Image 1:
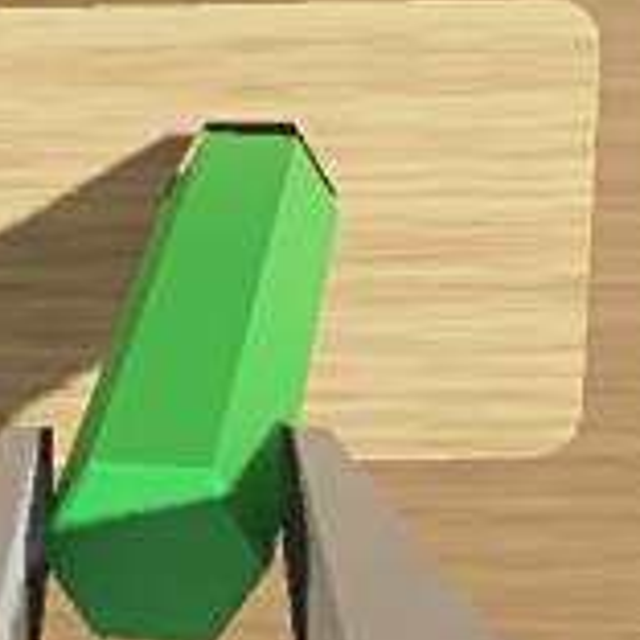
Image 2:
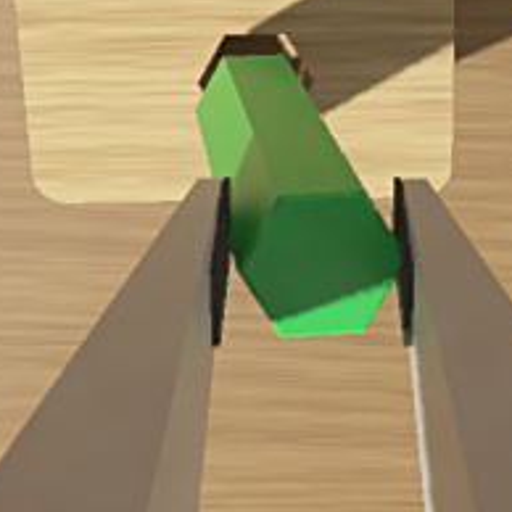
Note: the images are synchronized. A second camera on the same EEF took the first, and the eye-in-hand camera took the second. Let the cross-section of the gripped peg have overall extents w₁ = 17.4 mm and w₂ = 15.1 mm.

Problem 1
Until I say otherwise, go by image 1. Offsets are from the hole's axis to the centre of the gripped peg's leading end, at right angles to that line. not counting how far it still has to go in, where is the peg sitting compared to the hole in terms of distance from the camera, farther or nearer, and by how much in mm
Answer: nearer, 1 mm
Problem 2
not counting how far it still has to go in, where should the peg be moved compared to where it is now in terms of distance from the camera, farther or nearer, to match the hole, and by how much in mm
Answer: farther, 1 mm
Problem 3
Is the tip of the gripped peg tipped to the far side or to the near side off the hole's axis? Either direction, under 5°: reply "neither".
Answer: near side
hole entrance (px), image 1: [249, 194]
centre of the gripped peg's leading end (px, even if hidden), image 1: [252, 205]
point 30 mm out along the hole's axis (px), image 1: [262, 285]
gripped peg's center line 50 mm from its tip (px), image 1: [180, 456]
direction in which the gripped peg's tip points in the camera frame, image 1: [0.14, -0.46, 0.88]
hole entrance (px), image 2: [255, 82]
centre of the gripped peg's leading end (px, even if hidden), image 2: [254, 105]
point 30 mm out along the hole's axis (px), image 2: [246, 165]
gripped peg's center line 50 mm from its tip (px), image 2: [302, 217]
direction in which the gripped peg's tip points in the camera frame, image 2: [-0.14, -0.22, 0.96]
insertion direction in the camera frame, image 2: [0.00, -0.35, 0.94]
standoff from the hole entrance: 7 mm
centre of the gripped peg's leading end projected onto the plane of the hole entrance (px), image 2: [256, 88]
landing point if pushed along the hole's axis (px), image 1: [249, 186]
